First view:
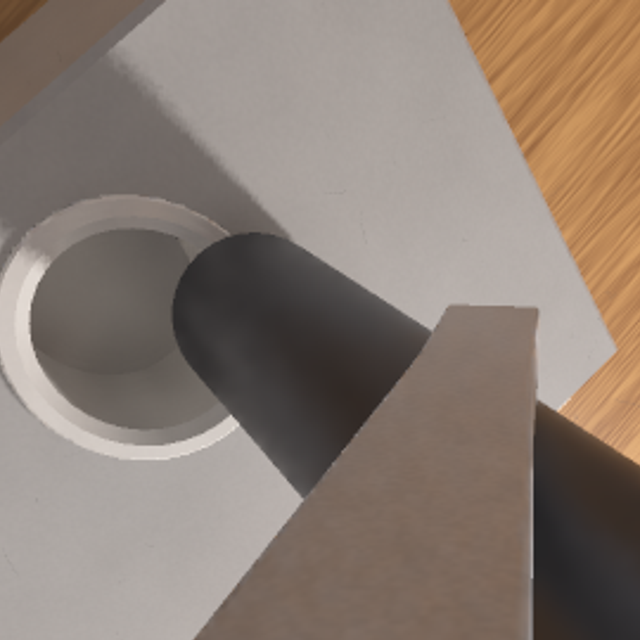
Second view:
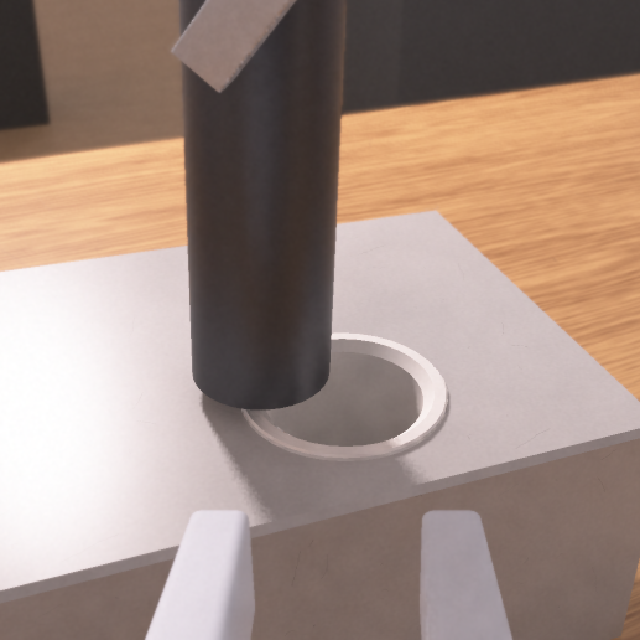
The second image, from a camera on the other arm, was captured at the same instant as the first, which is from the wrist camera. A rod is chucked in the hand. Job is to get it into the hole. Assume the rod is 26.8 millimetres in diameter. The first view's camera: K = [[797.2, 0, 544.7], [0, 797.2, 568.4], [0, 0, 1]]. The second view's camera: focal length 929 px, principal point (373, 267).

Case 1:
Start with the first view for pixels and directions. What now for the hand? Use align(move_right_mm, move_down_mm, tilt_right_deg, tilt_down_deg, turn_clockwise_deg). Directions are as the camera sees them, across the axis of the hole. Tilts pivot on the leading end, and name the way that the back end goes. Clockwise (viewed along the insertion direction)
align(-16.5, 0.2, 1, -1, 0)
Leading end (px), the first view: (259, 319)
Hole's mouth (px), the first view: (150, 339)
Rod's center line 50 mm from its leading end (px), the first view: (401, 443)
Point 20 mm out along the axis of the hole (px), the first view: (190, 382)
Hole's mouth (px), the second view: (344, 388)
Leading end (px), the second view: (261, 369)
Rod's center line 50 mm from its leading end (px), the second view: (262, 125)
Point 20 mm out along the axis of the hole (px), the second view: (346, 299)
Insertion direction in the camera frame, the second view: [-0.04, 0.88, 0.48]
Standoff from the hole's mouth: 0.23 cm
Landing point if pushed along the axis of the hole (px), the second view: (261, 378)
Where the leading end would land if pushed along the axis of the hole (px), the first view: (254, 315)

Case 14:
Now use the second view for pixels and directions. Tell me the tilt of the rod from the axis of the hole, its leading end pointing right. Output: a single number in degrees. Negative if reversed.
-1
